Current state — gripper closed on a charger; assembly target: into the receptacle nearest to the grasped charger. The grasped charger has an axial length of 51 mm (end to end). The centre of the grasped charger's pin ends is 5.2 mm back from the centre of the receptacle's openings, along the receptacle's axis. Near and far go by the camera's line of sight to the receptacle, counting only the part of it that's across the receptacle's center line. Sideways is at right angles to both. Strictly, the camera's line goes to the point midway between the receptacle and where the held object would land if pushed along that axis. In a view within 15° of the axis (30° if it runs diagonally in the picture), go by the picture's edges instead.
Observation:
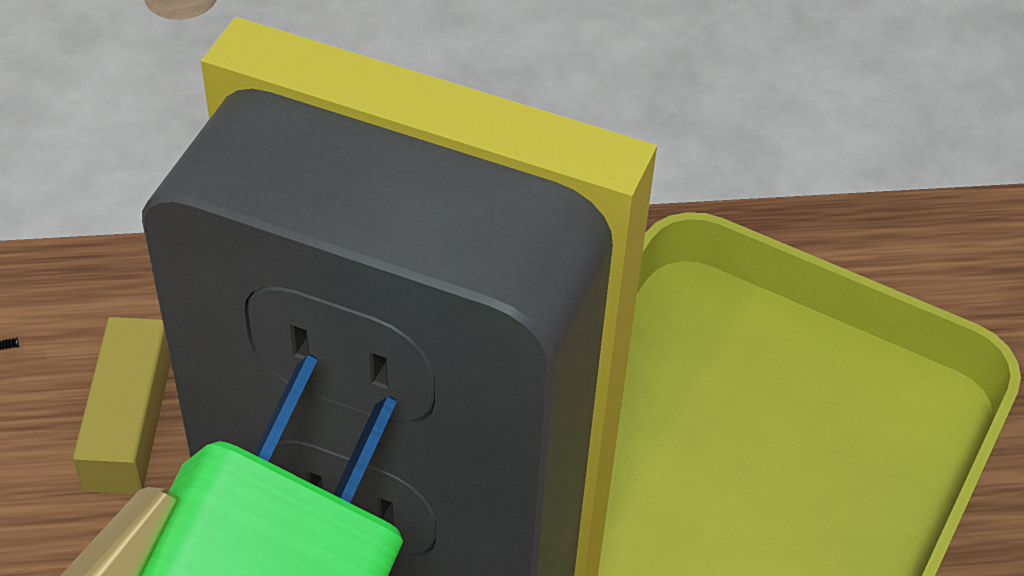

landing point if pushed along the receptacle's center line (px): (363, 353)
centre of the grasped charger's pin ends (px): (348, 380)
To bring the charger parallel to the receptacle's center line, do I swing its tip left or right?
right
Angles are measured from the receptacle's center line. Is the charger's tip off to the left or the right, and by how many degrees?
The left, 5°
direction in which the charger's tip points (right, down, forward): [0.38, -0.85, 0.36]
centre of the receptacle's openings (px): (339, 357)
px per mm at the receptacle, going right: 6.9
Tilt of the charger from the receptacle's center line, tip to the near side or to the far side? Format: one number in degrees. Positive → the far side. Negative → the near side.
-16
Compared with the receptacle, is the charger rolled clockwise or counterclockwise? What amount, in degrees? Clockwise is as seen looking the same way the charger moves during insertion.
27° clockwise
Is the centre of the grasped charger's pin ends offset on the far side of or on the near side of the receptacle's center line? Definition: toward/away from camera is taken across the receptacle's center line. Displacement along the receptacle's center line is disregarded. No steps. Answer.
near side
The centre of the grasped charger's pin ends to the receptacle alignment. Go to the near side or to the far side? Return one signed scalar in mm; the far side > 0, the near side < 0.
4.2
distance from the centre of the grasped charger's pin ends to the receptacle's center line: 5.1 mm
